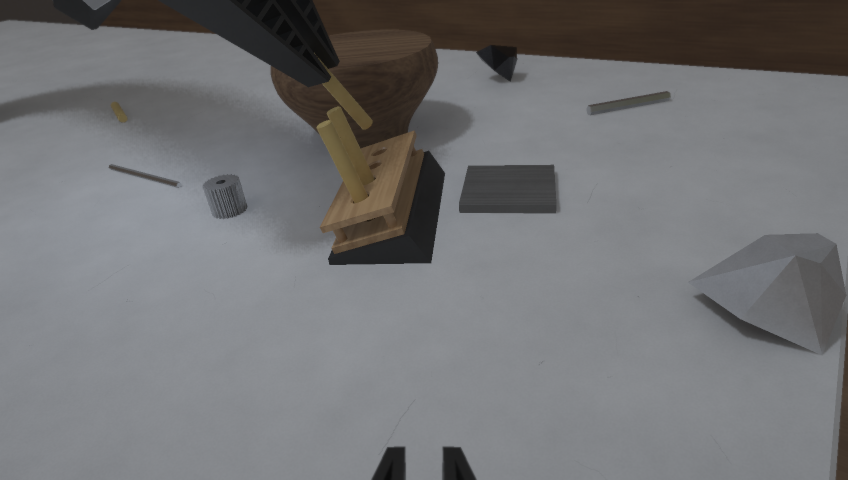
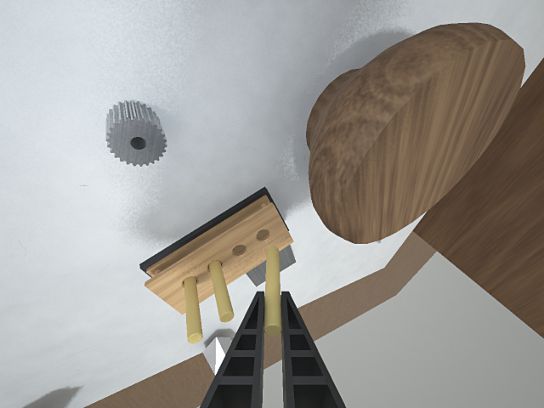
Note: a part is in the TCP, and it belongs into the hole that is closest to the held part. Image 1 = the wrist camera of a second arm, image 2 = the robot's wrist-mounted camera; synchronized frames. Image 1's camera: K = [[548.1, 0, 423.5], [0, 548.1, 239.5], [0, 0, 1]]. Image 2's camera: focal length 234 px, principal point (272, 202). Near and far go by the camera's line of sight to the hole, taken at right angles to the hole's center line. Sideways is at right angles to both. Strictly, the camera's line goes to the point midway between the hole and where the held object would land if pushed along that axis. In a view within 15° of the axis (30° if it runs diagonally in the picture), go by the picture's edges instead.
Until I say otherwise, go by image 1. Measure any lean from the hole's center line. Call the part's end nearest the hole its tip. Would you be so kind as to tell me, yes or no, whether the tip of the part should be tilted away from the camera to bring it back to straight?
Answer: No
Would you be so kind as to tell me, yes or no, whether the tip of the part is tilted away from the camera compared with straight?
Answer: Yes
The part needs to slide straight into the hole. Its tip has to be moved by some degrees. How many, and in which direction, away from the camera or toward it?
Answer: 15 degrees, toward the camera.
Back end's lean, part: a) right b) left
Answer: b
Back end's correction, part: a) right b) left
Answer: a
